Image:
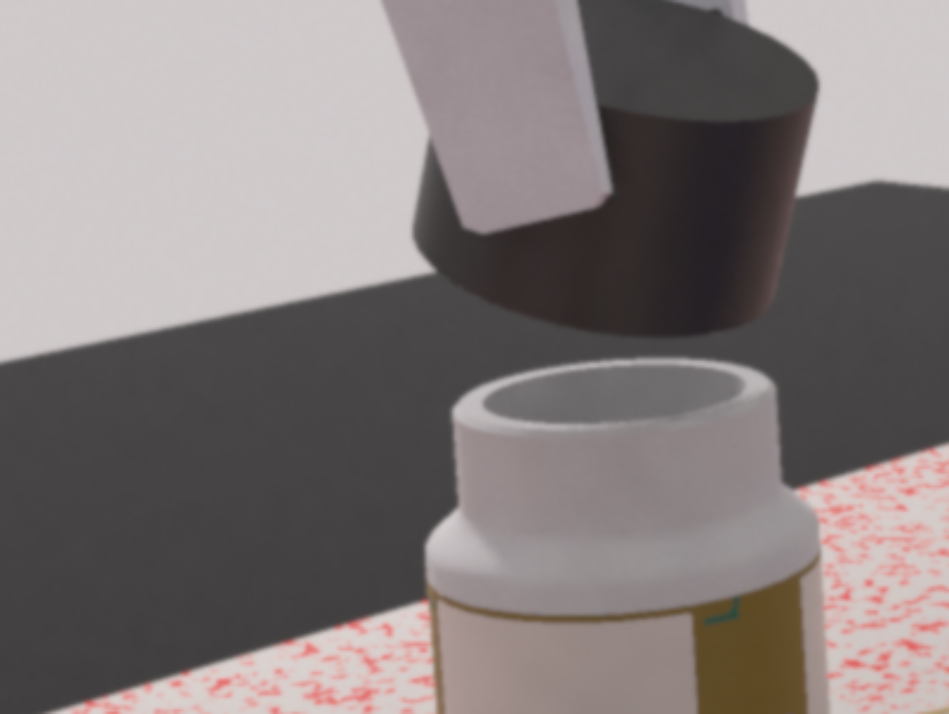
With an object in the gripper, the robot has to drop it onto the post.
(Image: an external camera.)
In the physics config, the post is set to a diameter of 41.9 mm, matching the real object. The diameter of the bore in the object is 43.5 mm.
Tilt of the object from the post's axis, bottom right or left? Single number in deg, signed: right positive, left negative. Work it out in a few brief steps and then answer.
Bottom at x=594, y=259
20 mm back along its center line: x=623, y=115
If it were straight, that would be at x=585, y=105
The difference has a component of 37.7 px right
At about 7.9 px/mm, that's 37.7 / 7.9 = 4.8 mm
Its tail end leans asin(4.8 / 20) = 14° that way, so its bottom points left
Answer: -14
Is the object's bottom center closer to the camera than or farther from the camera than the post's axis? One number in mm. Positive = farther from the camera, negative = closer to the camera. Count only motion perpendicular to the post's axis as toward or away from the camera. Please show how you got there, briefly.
Bottom at x=594, y=259, post at x=614, y=392
Gap along the axis ≈ 18.2 mm
Pushed straight on, it lands at x=603, y=398
Its miss has a component of 4.7 px closer to the camera
Scale that way ≈ 1.68 px/mm
Offset = 4.7 / 1.68 = 2.8 mm
Answer: -2.8
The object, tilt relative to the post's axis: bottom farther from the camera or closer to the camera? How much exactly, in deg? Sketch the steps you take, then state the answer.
If it were straight, the object would be seen about 80° from end-on
It's seen about 68° from end-on
Its tail end leans 80 - 68 = 12° closer to the camera, so its bottom points farther from the camera
Answer: farther, 12 deg
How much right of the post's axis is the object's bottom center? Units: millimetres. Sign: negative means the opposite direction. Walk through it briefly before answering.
Bottom at x=594, y=259, post at x=614, y=392
Gap along the axis ≈ 18.2 mm
Pushed straight on, it lands at x=603, y=398
Its miss has a component of 12.0 px left
Scale that way ≈ 7.76 px/mm
Offset = 12.0 / 7.76 = 1.5 mm
Answer: -1.5
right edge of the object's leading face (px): x=773, y=287
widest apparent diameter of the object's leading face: 367 px
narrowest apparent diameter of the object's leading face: 139 px
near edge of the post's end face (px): x=617, y=427
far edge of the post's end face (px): x=612, y=361
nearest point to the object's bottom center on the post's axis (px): x=606, y=254
